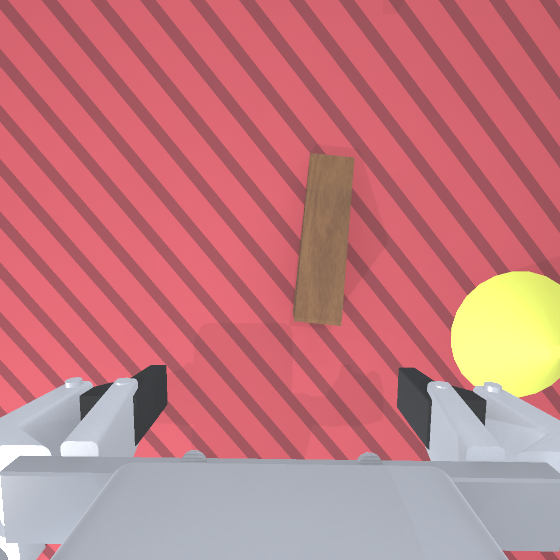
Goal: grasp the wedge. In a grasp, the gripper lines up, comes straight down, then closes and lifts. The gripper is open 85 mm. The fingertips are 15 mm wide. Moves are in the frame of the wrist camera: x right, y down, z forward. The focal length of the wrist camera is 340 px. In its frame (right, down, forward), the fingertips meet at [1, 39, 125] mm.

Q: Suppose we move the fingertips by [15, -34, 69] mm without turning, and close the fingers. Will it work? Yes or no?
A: Yes

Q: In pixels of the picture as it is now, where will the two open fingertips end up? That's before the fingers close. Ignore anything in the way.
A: [232, 288] and [381, 289]

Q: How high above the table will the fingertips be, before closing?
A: 15 mm

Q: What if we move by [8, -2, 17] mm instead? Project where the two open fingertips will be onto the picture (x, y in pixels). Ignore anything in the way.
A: [200, 369] and [403, 371]

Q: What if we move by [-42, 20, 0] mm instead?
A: [53, 439] and [283, 442]
